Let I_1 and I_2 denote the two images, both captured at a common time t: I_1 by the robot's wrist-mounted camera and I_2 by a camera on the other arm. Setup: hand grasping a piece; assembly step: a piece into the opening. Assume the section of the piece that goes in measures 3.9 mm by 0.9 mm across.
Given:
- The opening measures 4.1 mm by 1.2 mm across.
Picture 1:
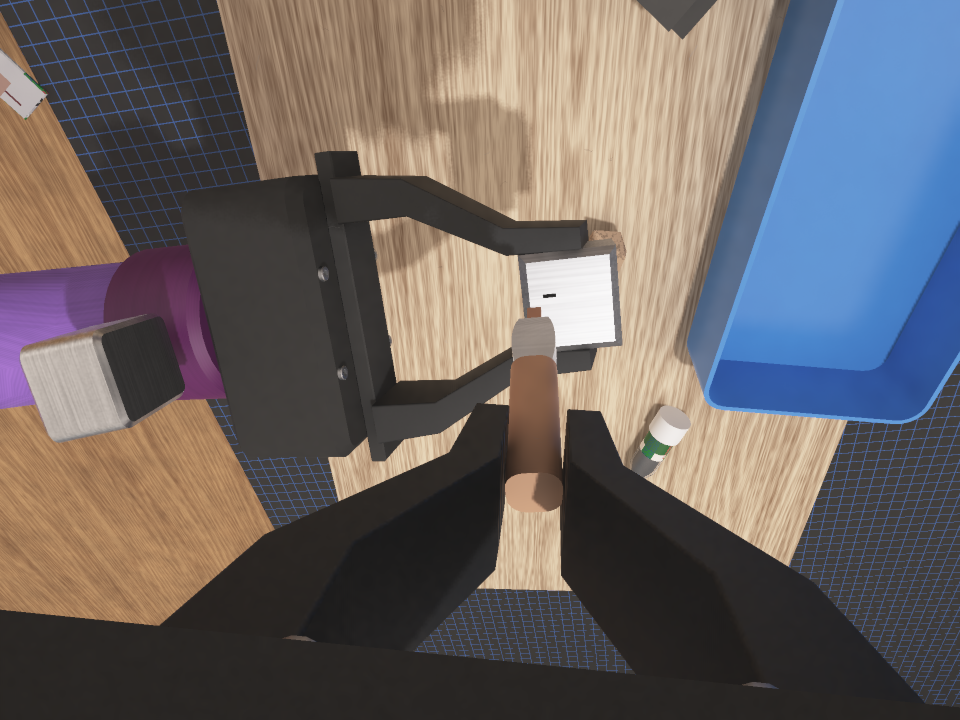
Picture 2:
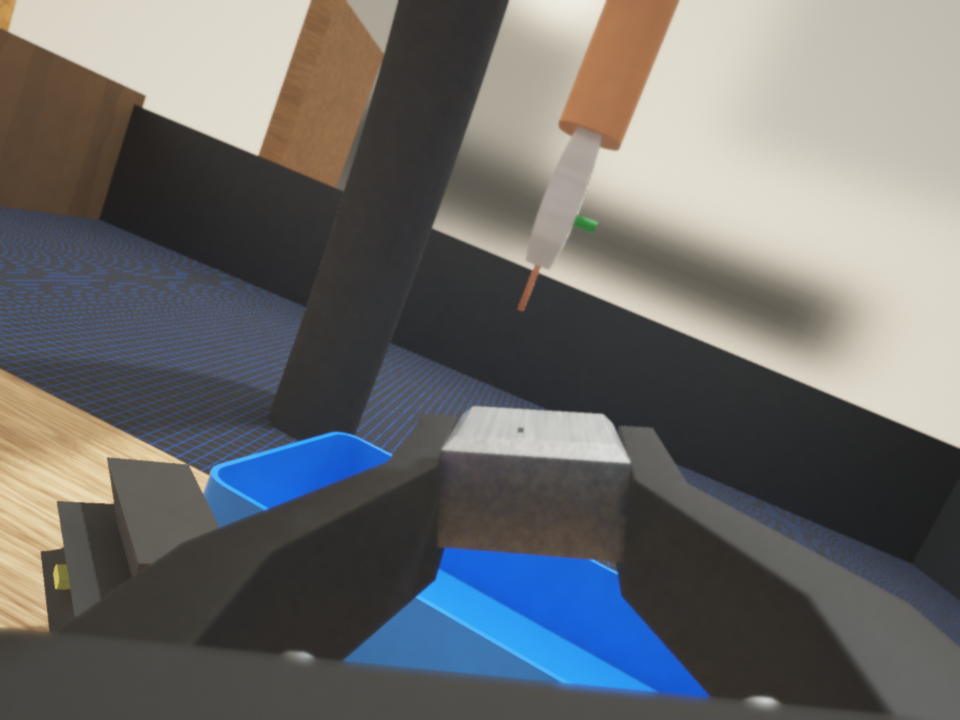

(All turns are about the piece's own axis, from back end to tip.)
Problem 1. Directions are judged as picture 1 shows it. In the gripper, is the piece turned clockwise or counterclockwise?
counterclockwise

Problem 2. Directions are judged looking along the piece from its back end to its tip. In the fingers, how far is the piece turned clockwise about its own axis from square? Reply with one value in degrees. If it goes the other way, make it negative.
-7
